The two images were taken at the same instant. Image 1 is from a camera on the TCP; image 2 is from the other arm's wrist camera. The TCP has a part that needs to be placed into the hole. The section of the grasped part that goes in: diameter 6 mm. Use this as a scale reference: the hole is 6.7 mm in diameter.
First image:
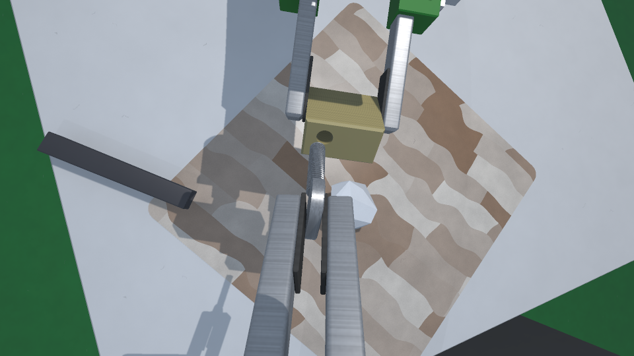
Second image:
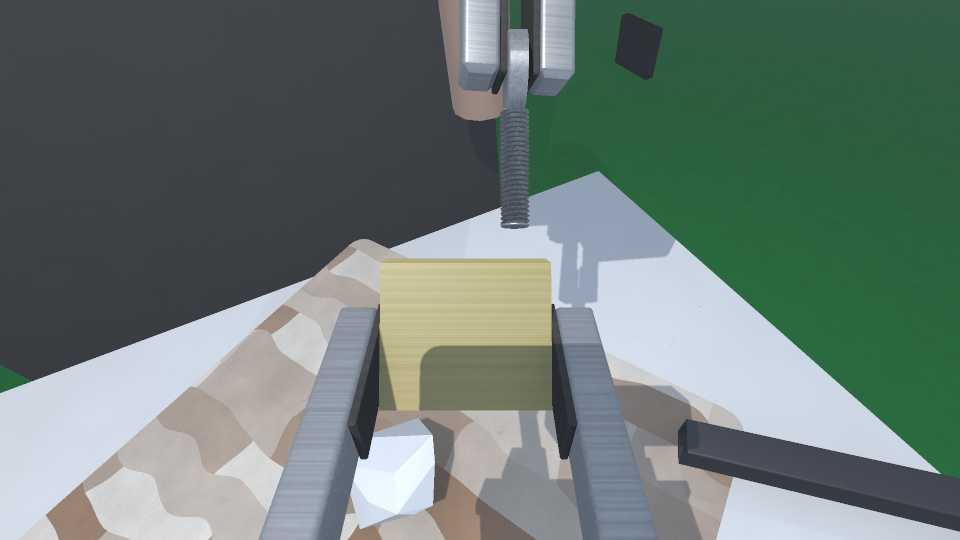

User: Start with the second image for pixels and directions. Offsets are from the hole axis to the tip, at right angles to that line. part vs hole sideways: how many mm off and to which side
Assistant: 2 mm, right
